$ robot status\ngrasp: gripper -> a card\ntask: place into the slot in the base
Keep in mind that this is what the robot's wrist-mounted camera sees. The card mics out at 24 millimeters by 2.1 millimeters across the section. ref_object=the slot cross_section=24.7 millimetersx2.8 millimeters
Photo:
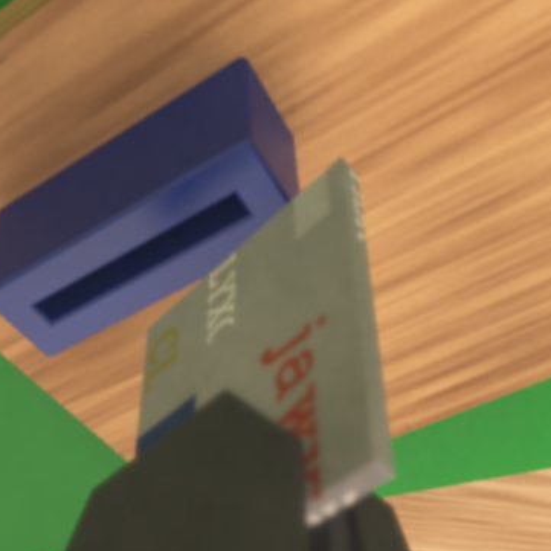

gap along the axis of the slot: 8.0 mm

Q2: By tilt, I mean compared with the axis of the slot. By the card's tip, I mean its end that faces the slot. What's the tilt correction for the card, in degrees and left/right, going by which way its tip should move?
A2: 2° left

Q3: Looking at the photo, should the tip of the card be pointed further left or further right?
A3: It should be pointed further left.
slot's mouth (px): (136, 263)
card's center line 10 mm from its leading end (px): (243, 332)

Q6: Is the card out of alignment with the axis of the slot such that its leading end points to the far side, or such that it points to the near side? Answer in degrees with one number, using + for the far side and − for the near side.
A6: 3

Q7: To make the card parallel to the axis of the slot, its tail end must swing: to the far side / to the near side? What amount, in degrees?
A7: 3 degrees to the far side
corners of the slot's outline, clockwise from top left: (33, 306), (235, 194), (250, 216), (51, 323)

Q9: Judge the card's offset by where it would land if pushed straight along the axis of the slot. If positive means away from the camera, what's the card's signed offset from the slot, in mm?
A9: -7.6 mm

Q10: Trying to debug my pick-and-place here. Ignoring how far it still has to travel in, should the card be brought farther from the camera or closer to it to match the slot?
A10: Farther
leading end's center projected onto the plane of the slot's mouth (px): (241, 199)

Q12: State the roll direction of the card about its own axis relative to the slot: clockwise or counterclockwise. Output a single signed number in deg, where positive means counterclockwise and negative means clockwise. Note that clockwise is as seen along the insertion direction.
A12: 15

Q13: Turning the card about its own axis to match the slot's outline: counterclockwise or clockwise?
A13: clockwise
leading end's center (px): (243, 256)
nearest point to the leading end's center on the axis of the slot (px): (133, 320)
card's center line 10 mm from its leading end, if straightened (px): (247, 337)
